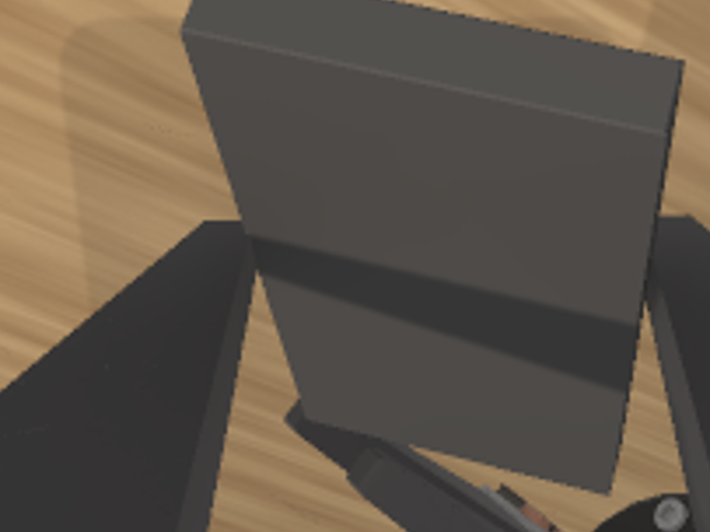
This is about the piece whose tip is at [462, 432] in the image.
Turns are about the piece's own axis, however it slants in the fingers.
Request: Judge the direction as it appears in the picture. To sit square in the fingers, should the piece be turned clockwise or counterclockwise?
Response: Counterclockwise
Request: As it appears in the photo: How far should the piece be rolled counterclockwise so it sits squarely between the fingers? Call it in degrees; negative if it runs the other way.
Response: +15.8
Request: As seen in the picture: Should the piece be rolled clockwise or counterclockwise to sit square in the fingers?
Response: Counterclockwise
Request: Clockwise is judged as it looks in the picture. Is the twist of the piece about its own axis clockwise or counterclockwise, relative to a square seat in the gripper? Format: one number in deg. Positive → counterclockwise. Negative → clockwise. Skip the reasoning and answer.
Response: -15.8
